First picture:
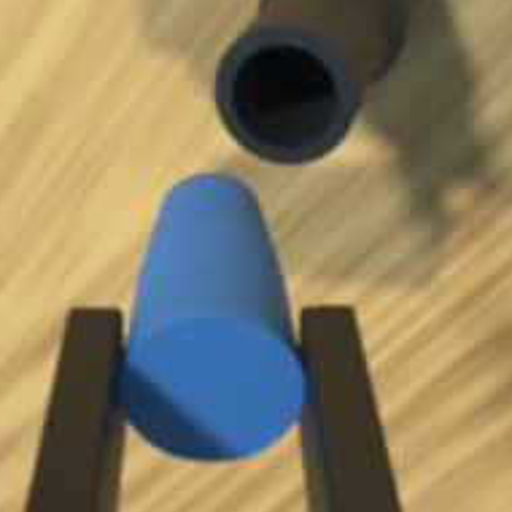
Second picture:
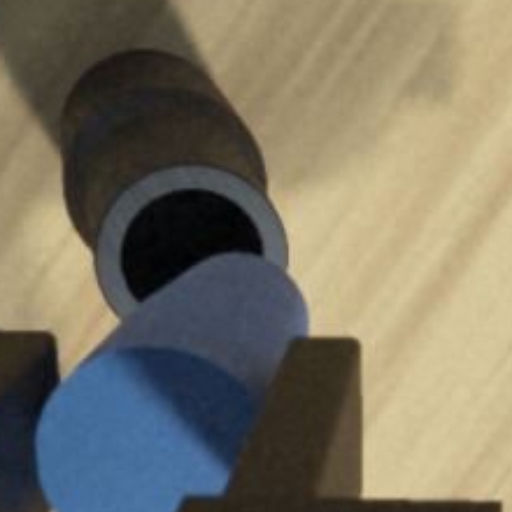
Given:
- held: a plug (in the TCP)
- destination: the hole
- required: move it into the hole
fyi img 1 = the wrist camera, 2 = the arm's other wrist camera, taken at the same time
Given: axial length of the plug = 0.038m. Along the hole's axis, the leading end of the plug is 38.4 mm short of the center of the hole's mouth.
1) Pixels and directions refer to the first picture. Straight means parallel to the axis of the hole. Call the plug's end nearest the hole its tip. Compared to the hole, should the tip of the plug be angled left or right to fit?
Right.

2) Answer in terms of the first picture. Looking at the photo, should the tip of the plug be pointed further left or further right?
It should be pointed further right.

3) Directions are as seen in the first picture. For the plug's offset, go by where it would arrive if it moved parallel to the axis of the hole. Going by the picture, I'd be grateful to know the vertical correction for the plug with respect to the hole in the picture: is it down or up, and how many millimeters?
Up, 3.5 mm

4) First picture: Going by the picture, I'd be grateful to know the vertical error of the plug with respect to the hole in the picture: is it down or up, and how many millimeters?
Down, 3.5 mm
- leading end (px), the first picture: (210, 219)
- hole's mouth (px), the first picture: (283, 98)
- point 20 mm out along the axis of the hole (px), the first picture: (254, 144)
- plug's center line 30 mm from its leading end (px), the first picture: (211, 349)
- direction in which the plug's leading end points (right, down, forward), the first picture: [-0.01, -0.54, 0.84]
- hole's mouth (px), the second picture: (193, 258)
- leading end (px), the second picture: (240, 320)
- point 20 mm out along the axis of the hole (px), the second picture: (209, 302)
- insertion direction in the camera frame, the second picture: [-0.28, -0.34, 0.90]
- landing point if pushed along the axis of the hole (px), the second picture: (203, 231)
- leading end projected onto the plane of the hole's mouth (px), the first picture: (274, 117)

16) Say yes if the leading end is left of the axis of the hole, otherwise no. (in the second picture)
no

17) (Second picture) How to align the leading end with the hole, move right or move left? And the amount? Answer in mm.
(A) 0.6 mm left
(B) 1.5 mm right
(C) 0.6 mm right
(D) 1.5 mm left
D
